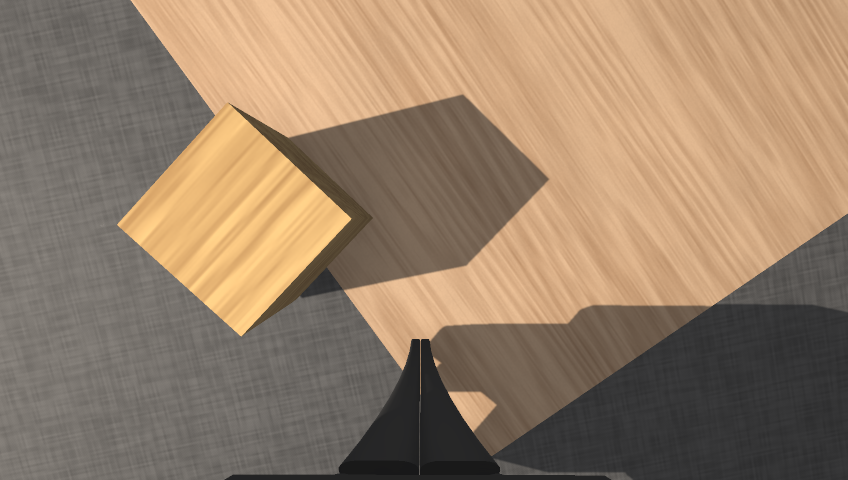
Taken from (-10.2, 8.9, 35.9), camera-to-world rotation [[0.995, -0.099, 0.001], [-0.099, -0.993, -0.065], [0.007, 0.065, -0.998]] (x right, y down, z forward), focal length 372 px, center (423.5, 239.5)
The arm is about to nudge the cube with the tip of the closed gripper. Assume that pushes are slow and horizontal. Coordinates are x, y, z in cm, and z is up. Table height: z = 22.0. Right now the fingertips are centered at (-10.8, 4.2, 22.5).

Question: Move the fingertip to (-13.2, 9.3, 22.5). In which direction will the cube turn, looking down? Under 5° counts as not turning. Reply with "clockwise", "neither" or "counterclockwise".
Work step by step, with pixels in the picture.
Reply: The push goes from (420, 345) to (337, 214).
In the picture, it goes mostly up.
The center of mass is at (268, 220). Projected to the push's height, it's at (287, 220).
The push's line passes right of the center of mass.
Pushing up, right of the center of mass, turns it counterclockwise.
Answer: counterclockwise

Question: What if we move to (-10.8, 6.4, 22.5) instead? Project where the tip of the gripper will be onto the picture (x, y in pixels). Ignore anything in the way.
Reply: (414, 285)
